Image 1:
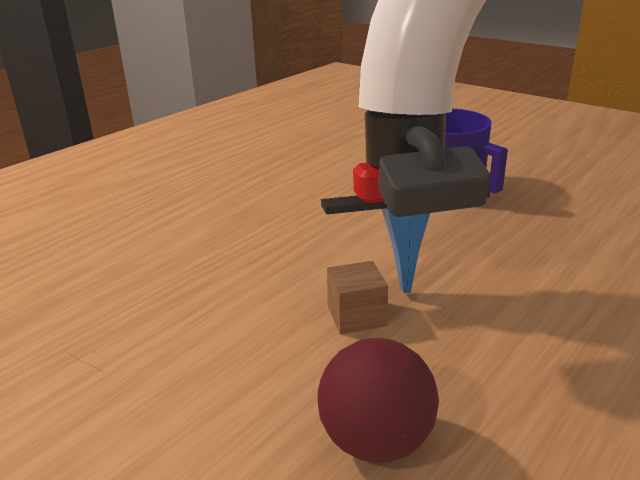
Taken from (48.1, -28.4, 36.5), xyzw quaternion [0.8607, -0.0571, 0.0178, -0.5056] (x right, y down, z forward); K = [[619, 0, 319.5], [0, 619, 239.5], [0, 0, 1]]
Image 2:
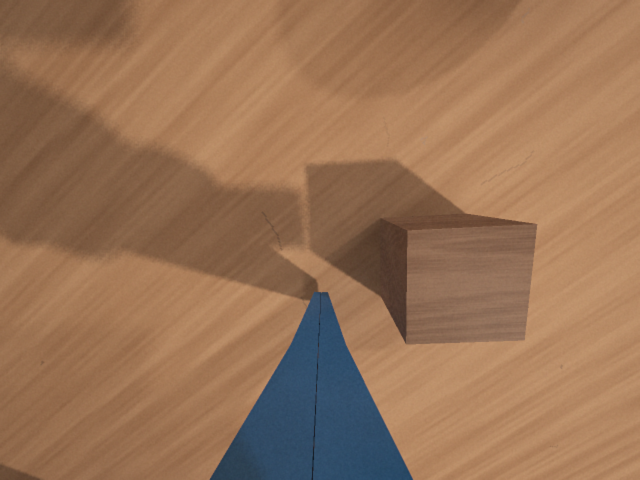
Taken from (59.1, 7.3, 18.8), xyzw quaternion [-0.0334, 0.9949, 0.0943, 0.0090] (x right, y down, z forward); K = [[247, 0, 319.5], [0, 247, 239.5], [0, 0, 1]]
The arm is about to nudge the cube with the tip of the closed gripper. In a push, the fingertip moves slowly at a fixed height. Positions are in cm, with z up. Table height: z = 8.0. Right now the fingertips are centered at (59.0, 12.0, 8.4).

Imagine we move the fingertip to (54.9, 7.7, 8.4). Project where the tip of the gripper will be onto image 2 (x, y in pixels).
(426, 210)

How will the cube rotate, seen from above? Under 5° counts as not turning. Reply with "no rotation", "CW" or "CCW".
CW

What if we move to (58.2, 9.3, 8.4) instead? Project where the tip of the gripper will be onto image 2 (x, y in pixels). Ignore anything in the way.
(343, 243)

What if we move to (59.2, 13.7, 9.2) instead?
(314, 344)

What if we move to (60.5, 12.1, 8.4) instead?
(288, 299)
